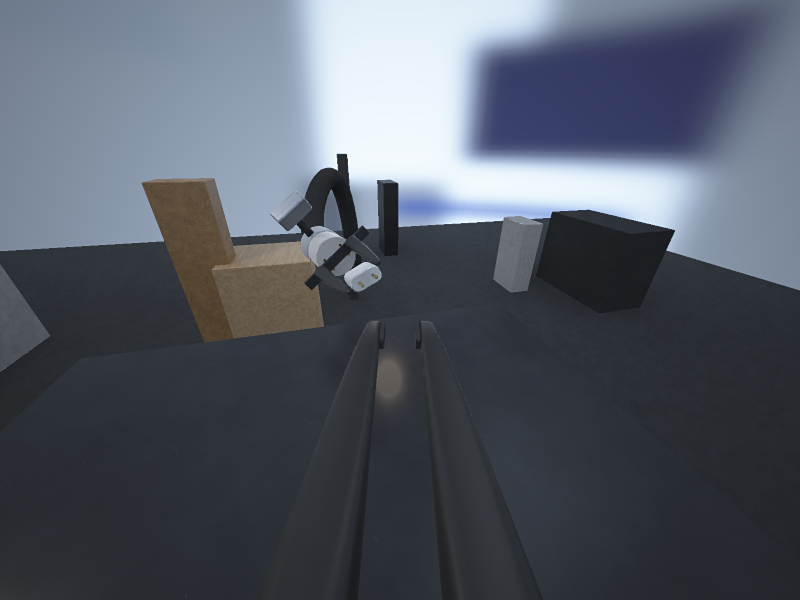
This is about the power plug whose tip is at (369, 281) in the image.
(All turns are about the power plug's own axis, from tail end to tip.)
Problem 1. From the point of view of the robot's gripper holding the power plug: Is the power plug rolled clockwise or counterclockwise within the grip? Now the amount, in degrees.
Counterclockwise, 14 degrees

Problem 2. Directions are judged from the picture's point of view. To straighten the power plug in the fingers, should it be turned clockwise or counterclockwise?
Counterclockwise

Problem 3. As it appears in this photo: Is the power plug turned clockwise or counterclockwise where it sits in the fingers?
Clockwise

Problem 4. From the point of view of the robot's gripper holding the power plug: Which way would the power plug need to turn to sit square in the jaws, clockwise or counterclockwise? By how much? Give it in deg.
Clockwise, 14 degrees
